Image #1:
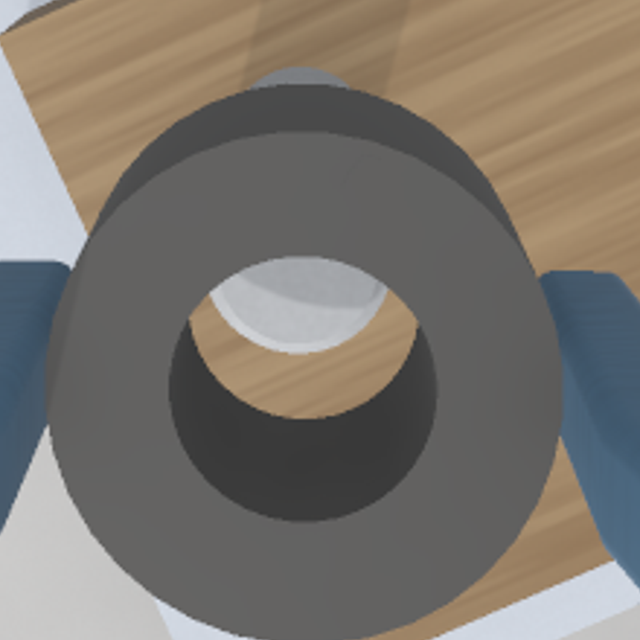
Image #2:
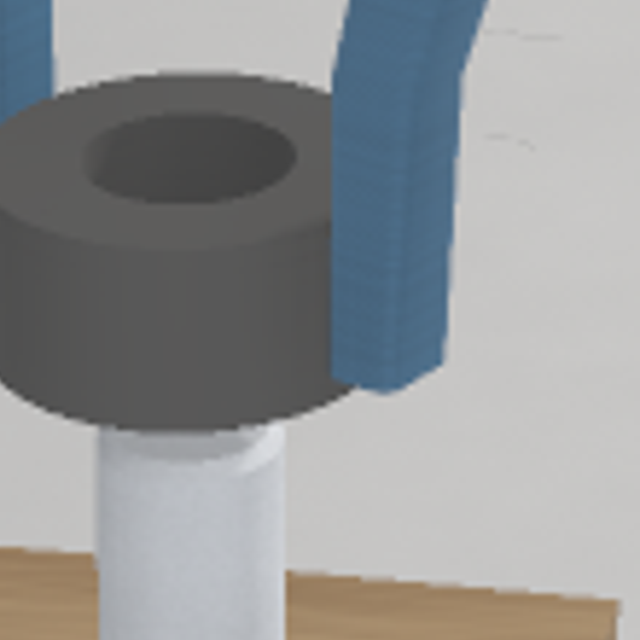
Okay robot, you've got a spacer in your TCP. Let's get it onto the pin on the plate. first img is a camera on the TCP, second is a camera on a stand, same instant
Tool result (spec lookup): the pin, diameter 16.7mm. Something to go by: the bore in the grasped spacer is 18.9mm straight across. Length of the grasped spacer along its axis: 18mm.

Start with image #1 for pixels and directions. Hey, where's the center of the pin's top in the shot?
(297, 263)
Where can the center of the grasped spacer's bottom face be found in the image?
(303, 304)
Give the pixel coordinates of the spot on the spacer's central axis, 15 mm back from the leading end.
(302, 375)
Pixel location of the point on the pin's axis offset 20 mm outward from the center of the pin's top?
(295, 348)
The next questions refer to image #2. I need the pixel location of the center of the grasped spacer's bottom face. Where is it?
(189, 338)
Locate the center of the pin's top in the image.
(190, 424)
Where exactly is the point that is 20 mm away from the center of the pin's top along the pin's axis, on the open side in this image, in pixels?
(187, 221)
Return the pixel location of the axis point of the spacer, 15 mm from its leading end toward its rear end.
(188, 184)
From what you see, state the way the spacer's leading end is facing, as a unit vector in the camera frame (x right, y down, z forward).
[-0.04, 0.94, 0.33]
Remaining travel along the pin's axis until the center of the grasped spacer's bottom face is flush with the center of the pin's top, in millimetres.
8.1 mm
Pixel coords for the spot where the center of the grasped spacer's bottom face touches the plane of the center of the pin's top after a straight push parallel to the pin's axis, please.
(190, 419)
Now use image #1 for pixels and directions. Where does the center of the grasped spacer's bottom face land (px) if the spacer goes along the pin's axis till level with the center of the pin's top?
(304, 273)
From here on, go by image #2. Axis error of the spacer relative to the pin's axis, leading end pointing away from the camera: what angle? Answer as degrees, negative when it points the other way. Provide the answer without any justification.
0
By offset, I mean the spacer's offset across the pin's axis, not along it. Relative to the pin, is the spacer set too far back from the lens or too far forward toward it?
Too far back from the lens, 1.0 mm.
